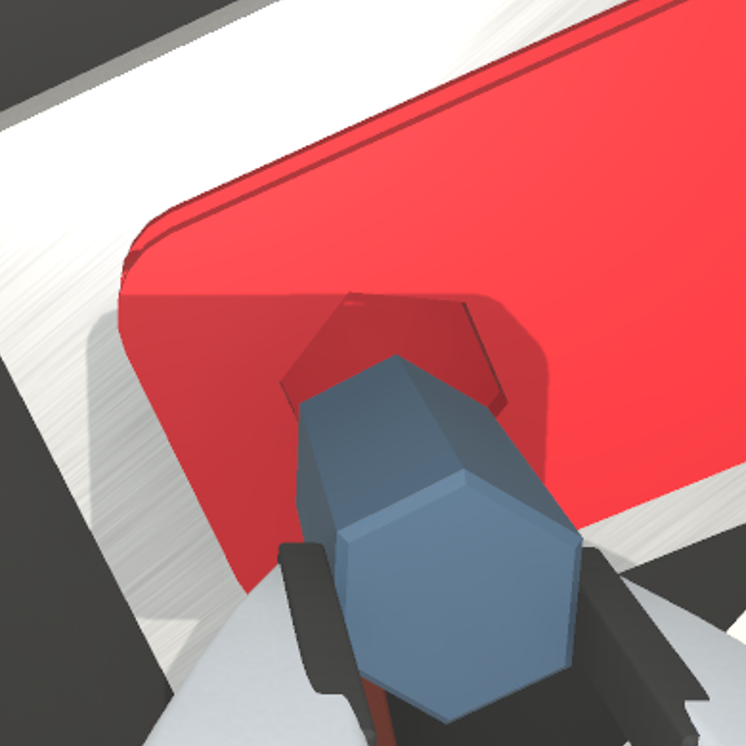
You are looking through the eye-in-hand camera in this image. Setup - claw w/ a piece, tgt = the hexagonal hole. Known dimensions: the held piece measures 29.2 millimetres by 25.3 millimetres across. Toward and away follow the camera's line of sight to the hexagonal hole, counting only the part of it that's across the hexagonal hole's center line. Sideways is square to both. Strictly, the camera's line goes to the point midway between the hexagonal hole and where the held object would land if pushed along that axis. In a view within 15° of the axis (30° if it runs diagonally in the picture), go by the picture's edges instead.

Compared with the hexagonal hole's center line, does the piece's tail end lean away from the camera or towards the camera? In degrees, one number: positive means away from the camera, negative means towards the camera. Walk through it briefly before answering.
Leading end at [389, 453]
30 mm back along its center line: [437, 560]
If it were straight, that would be at [439, 562]
The difference has a component of 3.1 px towards the camera
At about 8.23 px/mm, that's 3.1 / 8.23 = 0.4 mm
Its tail end leans asin(0.4 / 30) = 1° that way, so its leading end points away from the camera
Answer: -1

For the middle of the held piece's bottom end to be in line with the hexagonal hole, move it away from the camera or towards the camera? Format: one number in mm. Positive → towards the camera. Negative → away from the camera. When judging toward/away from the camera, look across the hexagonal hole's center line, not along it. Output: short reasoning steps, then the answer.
Leading end at [389, 453], hexagonal hole at [393, 392]
Gap along the axis ≈ 11.8 mm
Pushed straight in, it lands at [373, 420]
Its miss has a component of 16.9 px away from the camera
Scale that way ≈ 6.42 px/mm
Offset = 16.9 / 6.42 = 2.6 mm
Answer: 2.6
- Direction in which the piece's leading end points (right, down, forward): [0.03, -0.19, 0.98]
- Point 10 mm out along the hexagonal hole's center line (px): [407, 418]
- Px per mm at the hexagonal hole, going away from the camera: 6.4
